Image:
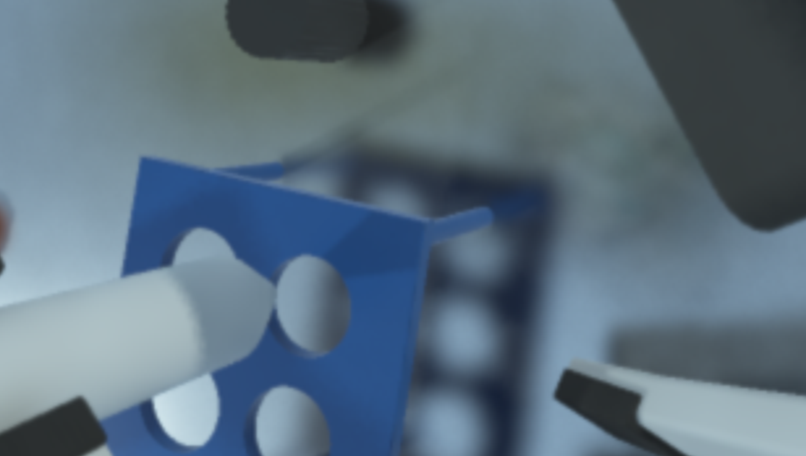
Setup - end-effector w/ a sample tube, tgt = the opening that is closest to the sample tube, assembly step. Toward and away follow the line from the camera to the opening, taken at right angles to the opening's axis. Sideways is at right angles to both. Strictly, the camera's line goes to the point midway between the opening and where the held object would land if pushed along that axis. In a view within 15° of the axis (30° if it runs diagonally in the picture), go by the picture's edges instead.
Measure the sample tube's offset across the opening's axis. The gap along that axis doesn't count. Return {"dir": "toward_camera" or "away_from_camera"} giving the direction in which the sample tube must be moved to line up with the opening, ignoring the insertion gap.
{"dir": "toward_camera"}
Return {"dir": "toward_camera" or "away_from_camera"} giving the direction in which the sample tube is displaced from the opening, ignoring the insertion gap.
{"dir": "away_from_camera"}
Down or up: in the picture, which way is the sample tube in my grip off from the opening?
up
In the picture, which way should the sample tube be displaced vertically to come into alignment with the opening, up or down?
Down
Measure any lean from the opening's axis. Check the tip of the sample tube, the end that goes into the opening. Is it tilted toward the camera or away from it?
Away from it
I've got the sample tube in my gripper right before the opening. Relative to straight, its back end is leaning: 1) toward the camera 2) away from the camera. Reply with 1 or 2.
1
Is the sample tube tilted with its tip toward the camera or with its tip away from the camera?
It's tilted 3.6° with its tip away from the camera.
